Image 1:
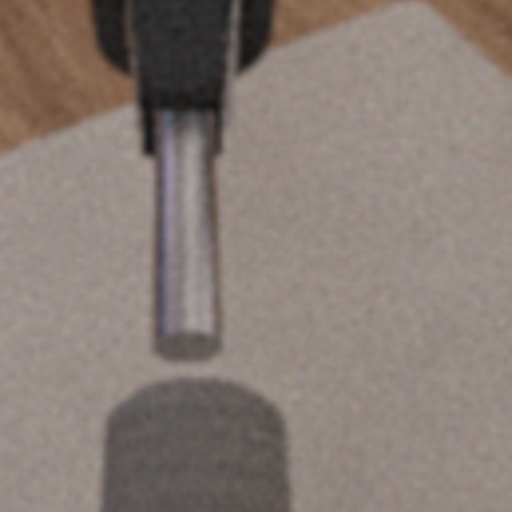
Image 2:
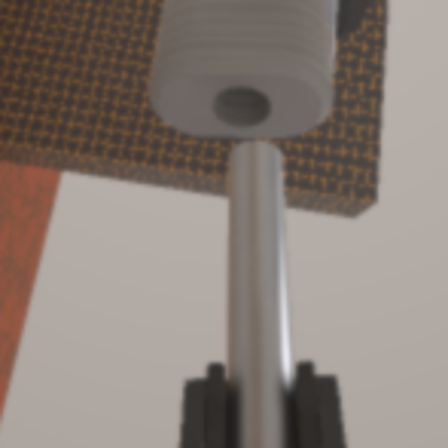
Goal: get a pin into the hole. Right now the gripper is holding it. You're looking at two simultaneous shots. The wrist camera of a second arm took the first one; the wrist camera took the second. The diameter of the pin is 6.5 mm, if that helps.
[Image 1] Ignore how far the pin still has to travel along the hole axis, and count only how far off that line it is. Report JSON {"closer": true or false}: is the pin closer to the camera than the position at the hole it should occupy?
{"closer": true}

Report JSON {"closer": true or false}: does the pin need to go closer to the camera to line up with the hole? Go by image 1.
{"closer": false}

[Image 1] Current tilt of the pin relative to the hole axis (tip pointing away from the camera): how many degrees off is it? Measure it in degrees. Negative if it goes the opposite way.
3

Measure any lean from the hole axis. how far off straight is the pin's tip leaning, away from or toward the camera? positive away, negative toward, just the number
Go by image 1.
+3°

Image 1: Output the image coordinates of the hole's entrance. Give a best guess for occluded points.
[194, 434]

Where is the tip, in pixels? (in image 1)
[187, 347]

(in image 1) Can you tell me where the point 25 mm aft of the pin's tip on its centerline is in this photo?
[185, 125]

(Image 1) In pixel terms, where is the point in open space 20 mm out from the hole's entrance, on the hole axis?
[193, 237]

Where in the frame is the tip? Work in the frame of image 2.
[255, 157]

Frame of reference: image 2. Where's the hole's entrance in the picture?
[241, 107]

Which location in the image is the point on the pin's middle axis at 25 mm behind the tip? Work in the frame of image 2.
[261, 389]

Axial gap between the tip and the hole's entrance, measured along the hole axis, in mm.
7 mm

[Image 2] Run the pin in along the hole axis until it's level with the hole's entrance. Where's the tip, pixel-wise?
[256, 110]

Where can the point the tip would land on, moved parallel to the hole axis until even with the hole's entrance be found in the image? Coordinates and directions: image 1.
[187, 424]
